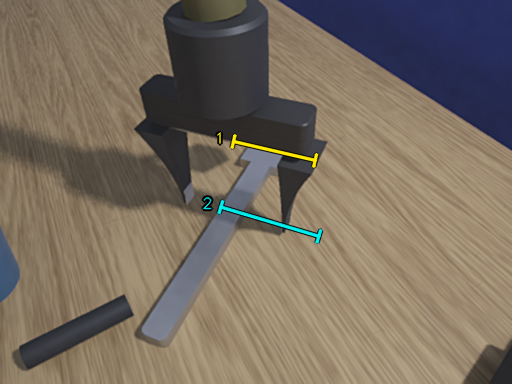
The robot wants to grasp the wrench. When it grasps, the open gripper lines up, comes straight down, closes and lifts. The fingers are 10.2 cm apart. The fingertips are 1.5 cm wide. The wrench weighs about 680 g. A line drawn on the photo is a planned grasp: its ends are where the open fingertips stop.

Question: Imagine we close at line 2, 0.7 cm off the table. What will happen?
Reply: It's held firmly, and lifts cleanly.
